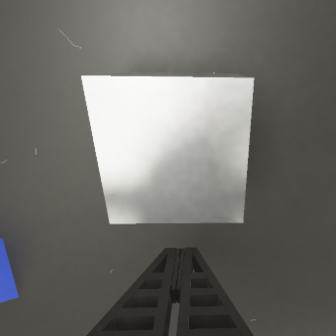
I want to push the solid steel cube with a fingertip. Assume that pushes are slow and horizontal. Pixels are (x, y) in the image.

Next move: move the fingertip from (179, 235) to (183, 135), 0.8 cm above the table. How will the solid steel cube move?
It slides along with almost no turn.
